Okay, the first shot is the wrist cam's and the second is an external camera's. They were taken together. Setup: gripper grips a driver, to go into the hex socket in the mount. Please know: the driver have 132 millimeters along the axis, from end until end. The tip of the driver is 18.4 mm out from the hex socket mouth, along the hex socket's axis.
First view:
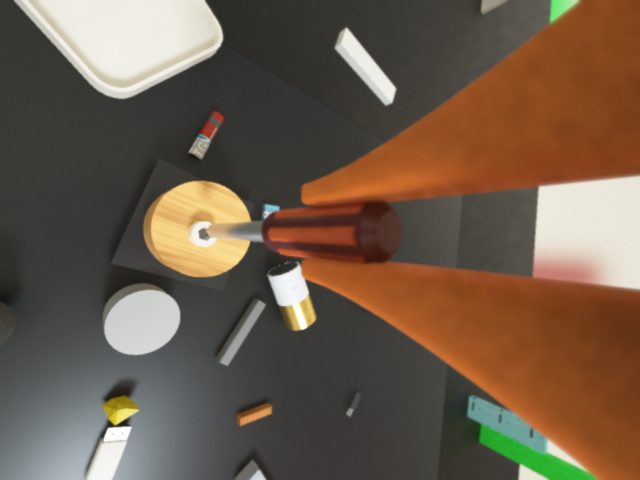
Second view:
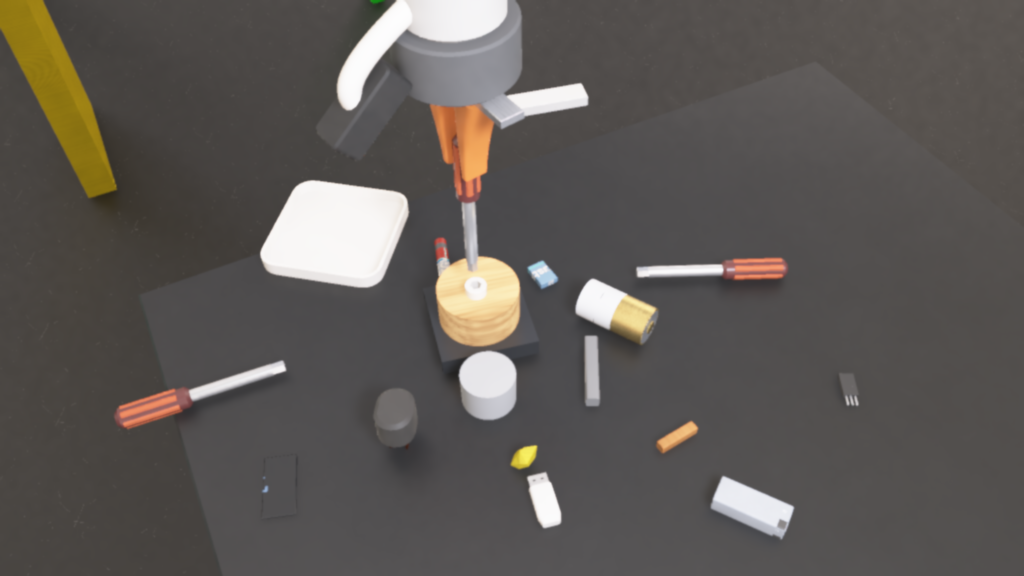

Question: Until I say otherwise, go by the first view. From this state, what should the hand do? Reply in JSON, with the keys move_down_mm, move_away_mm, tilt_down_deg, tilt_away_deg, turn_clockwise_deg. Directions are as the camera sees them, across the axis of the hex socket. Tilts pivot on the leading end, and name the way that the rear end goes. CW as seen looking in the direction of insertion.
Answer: {"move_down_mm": 1.9, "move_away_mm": 0.8, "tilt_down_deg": 0, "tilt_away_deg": 0, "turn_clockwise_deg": 21}

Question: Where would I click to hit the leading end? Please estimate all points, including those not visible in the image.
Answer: (213, 231)

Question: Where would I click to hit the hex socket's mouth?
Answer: (205, 233)

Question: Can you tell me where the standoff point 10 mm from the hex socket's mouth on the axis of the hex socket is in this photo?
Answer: (210, 234)

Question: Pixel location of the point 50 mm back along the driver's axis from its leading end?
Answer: (249, 231)

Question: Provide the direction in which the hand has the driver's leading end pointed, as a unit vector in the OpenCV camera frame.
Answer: [-0.65, -0.02, 0.76]

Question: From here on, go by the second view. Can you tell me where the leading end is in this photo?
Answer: (472, 268)

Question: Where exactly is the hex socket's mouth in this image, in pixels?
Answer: (475, 284)

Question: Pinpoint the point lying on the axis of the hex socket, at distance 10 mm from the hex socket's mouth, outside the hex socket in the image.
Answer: (475, 276)

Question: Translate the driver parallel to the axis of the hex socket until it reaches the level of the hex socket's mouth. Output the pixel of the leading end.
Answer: (473, 283)

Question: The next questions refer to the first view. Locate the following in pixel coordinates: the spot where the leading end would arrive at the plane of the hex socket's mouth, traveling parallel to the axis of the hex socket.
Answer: (204, 231)

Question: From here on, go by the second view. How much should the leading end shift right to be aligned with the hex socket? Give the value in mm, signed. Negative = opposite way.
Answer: +1.6
